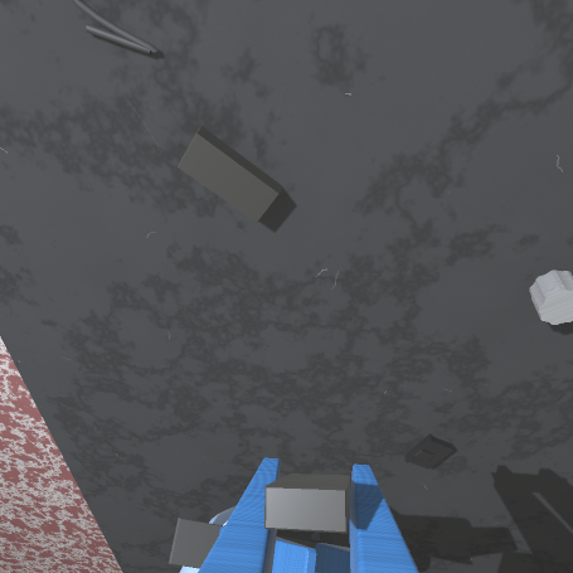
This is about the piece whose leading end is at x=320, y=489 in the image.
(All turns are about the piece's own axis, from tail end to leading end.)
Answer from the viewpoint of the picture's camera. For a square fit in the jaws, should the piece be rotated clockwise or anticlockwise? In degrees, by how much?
clockwise, 2.8°

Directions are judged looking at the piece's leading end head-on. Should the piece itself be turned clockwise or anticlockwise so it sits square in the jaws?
anticlockwise

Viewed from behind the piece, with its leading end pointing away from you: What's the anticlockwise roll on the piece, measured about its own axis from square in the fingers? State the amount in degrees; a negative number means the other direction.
2.8
